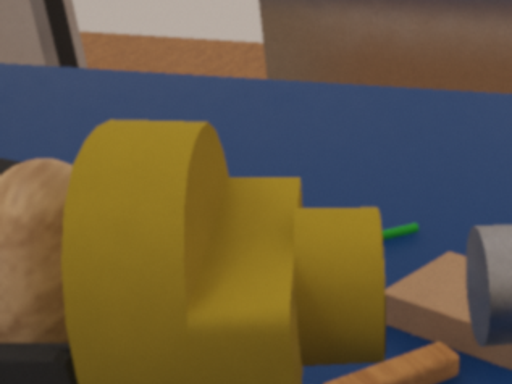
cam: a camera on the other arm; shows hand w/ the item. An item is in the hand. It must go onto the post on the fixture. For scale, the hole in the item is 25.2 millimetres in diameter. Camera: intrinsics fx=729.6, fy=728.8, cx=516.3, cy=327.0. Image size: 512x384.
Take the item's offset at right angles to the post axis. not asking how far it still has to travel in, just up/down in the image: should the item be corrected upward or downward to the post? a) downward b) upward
a
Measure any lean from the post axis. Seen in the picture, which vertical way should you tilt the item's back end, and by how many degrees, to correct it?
Down, 2°
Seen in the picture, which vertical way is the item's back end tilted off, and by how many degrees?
Up, 2°
